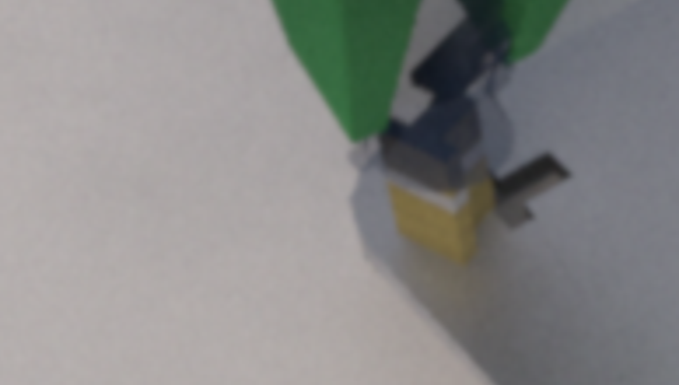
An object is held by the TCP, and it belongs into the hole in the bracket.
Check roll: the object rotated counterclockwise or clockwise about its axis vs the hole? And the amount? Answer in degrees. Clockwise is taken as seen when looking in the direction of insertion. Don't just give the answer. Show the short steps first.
Across its lower end, its midline runs from (424, 211) to (488, 242)
Matched to the hole, that would run from (435, 203) to (478, 249)
So it's rolled about 20° counterclockwise
So: counterclockwise, 20°
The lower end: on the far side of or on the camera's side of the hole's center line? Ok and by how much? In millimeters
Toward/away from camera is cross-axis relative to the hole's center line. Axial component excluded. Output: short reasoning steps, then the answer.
Lower end at (456, 226), hole at (523, 184)
Gap along the axis ≈ 0.3 mm
Pushed straight in, it lands at (456, 228)
Its miss has a component of 31.2 px towards the camera
Scale that way ≈ 6.41 px/mm
Offset = 31.2 / 6.41 = 4.9 mm
So: camera's side, 4.9 mm
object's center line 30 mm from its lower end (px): (419, 34)
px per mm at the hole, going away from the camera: 6.4
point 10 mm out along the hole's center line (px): (511, 123)
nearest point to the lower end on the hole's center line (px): (523, 182)
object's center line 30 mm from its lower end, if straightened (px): (413, 36)
